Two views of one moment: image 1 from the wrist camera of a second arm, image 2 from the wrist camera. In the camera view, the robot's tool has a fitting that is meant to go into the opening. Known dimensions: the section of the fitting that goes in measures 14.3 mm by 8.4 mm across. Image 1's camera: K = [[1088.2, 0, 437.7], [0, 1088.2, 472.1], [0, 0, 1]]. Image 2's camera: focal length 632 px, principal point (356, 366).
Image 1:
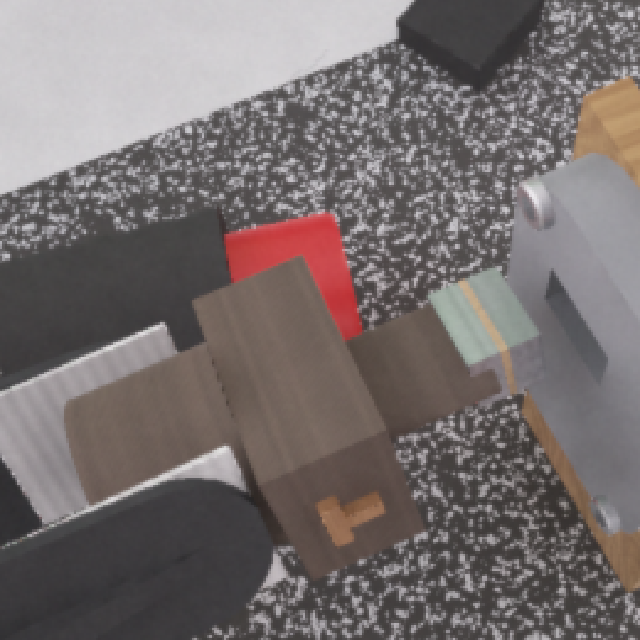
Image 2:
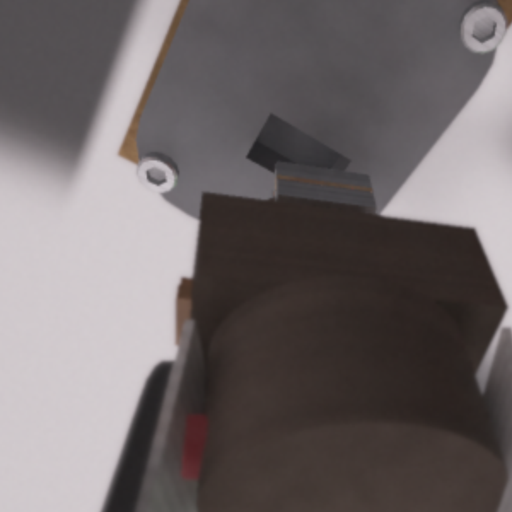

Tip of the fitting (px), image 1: (522, 321)
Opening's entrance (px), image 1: (575, 327)
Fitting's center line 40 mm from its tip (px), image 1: (240, 444)
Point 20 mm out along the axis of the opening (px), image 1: (440, 393)
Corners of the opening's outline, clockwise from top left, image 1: (551, 267), (608, 359), (599, 386), (545, 298)
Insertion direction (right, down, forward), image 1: [0.89, -0.44, 0.14]
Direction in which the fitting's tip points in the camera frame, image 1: [0.91, -0.40, 0.07]
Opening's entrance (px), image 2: (298, 159)
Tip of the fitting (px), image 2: (318, 191)
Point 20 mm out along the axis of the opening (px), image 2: (292, 231)
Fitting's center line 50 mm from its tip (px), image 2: (350, 444)
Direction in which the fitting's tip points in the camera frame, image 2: [-0.11, -0.71, 0.70]
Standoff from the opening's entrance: 6 mm
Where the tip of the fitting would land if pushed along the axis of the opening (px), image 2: (319, 172)
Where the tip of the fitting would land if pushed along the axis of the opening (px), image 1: (560, 303)
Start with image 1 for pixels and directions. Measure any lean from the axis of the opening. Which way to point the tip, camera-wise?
Away from the camera.
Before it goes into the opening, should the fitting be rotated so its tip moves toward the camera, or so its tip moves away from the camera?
It should be rotated so its tip moves away from the camera.
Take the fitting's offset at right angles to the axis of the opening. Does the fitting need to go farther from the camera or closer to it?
Closer to the camera, by 1 mm.
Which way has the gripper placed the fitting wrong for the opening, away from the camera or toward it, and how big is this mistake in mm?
Away from the camera, 1 mm.
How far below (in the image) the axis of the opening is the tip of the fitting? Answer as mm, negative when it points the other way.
-4
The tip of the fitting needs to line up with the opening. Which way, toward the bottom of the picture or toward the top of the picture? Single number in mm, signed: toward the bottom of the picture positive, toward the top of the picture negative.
4
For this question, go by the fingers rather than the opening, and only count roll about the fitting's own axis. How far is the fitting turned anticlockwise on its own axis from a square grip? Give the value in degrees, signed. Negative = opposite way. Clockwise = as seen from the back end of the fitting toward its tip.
-10.8
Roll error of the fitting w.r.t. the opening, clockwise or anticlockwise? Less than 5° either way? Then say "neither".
Anticlockwise
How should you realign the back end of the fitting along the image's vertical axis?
Tilt it down
